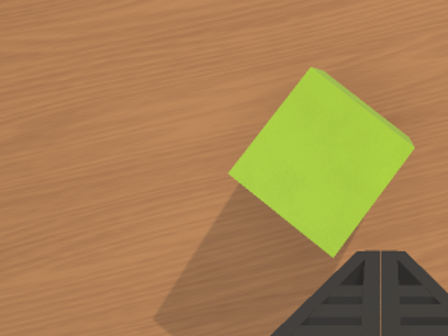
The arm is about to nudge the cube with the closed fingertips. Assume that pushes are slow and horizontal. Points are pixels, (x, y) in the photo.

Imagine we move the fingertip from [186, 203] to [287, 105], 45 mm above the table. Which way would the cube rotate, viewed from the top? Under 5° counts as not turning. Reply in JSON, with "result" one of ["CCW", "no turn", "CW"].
{"result": "CW"}
